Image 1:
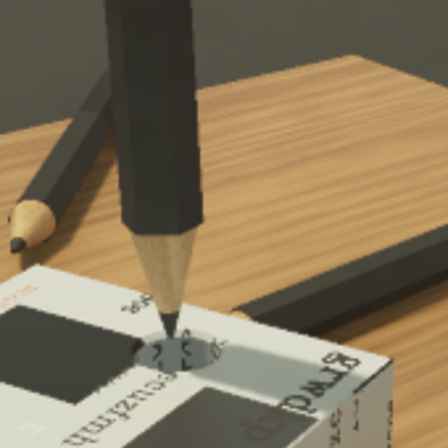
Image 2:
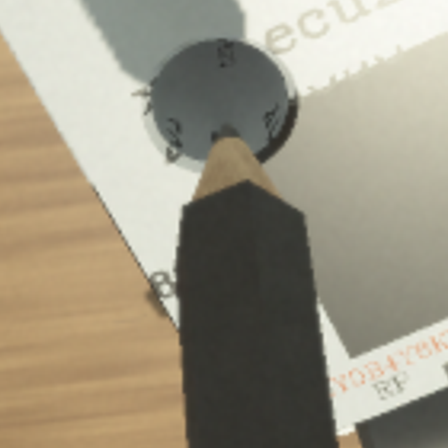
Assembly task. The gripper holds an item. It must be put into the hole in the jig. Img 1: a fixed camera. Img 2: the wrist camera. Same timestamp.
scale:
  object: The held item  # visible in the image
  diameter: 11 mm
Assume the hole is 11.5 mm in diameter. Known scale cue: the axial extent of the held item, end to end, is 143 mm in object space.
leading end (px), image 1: (170, 335)
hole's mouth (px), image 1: (177, 350)
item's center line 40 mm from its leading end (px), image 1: (151, 51)
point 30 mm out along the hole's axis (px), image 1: (170, 145)
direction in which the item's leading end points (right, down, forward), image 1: [0.00, 0.91, 0.41]
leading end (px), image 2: (227, 128)
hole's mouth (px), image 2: (220, 106)
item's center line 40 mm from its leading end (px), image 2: (258, 424)
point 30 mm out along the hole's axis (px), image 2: (240, 299)
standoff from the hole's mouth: 1.9 mm
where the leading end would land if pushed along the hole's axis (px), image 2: (225, 117)
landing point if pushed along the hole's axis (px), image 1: (171, 348)
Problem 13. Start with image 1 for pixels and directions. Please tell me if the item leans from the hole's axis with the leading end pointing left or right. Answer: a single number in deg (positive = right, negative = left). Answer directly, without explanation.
1.5
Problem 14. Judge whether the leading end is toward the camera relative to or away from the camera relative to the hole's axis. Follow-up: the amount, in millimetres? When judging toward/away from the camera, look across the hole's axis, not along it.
away, 0.7 mm
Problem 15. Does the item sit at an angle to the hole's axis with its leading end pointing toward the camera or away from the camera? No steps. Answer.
toward
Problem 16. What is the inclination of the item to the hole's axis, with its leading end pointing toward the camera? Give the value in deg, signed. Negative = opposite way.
2.2
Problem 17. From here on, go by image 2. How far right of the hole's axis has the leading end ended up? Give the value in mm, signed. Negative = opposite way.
0.4
